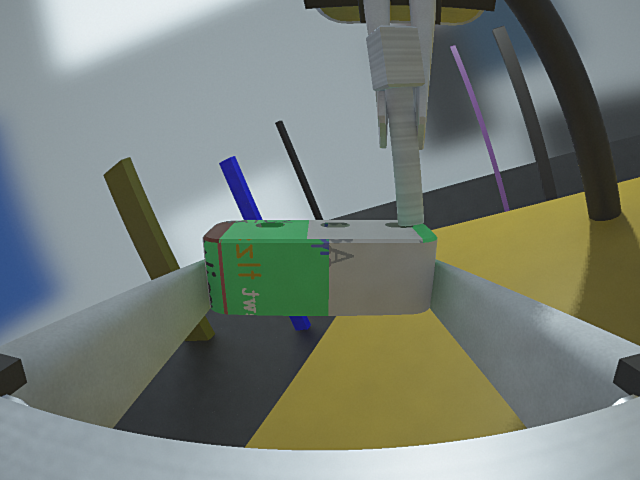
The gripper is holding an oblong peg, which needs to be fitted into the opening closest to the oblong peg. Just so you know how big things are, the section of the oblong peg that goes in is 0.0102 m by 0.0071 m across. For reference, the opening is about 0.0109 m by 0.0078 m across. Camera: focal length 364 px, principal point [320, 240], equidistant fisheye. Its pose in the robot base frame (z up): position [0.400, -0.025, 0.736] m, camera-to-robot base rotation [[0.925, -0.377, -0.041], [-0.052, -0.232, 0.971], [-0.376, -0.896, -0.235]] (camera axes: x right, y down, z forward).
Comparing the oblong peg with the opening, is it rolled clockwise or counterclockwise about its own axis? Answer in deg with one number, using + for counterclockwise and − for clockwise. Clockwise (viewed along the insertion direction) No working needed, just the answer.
12
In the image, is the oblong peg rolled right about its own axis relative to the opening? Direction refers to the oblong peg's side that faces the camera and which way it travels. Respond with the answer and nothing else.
Yes
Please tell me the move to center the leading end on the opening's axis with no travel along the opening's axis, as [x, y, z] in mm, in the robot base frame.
[-4.3, 0.0, 1.7]
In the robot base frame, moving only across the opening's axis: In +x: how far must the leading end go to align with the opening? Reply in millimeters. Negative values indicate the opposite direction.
-4
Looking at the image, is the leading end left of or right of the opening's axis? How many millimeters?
4 mm right
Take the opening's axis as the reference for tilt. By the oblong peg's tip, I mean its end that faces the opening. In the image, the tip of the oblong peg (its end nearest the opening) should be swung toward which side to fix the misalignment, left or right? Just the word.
left
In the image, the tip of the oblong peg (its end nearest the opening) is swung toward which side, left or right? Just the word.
right
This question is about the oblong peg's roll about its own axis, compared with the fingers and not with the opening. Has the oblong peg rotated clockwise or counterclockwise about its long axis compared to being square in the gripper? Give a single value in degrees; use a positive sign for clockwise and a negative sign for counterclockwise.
-24
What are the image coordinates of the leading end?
[411, 223]
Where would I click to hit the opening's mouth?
[399, 225]
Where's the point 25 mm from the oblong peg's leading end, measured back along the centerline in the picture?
[406, 156]
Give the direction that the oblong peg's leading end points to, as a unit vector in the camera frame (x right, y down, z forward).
[0.12, 0.95, 0.28]
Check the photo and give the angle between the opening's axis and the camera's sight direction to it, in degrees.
76
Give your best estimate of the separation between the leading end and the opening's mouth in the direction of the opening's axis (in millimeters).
1
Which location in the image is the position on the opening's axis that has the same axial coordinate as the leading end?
[399, 223]
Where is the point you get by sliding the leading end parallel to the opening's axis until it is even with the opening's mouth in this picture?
[411, 225]
